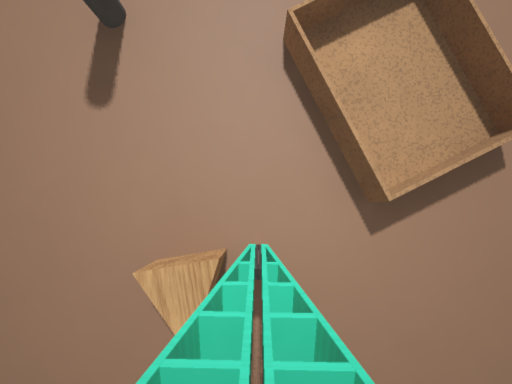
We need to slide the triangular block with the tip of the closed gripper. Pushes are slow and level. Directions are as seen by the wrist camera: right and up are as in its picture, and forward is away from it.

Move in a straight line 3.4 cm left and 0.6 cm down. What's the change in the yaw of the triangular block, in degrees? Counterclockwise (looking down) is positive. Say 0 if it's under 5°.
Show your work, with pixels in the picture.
The push goes from (258, 249) to (208, 258).
In the picture, it goes mostly left.
The center of mass is at (188, 285).
The push's line passes above the center of mass.
Pushing left, above the center of mass, turns it counterclockwise.
Answer: 24
